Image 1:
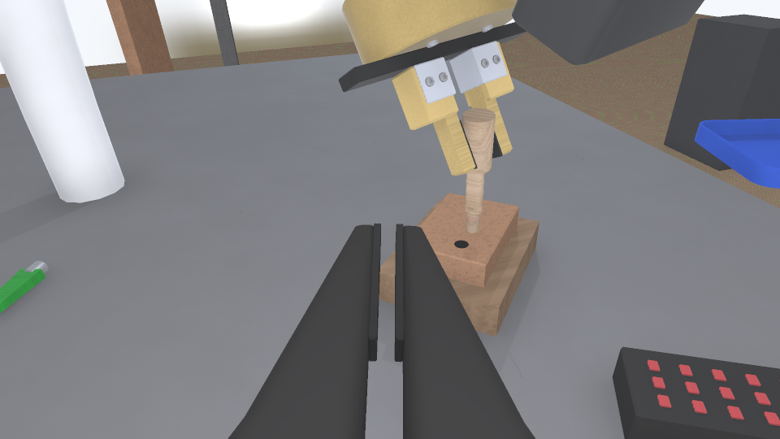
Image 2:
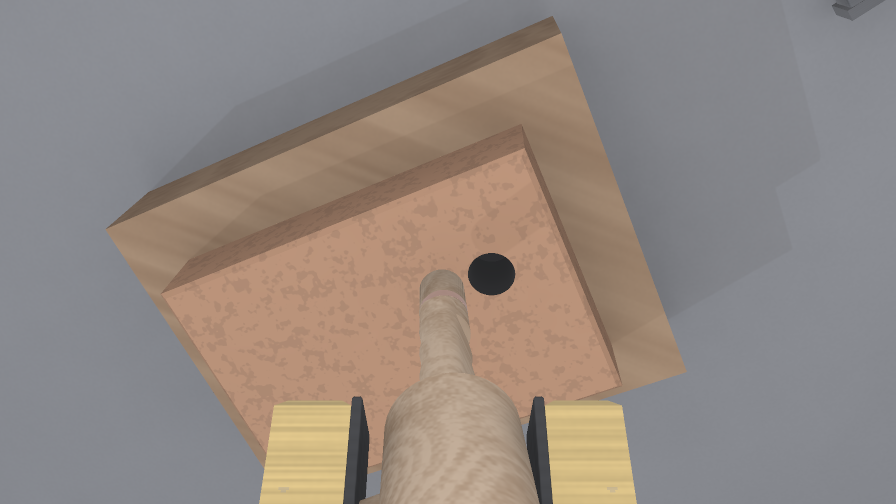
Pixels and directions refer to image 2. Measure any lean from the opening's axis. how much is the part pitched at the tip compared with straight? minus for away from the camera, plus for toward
-5°
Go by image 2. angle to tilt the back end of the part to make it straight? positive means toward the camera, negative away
-5°
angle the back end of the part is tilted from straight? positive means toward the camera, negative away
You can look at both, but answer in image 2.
+5°
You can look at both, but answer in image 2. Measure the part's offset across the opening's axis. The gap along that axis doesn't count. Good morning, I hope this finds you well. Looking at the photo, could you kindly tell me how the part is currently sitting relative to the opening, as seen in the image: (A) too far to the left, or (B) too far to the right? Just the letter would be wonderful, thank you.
A
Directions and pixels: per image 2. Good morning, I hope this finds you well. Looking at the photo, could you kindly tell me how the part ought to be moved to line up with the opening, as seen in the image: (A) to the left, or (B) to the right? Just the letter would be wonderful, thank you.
B
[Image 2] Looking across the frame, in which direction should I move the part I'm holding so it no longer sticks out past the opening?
To the right.
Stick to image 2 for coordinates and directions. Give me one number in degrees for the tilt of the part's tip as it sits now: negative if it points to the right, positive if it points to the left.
+5°
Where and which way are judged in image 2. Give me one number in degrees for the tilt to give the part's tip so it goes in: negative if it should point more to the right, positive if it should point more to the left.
-5°
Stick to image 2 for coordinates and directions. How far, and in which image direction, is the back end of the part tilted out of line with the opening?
5° to the right
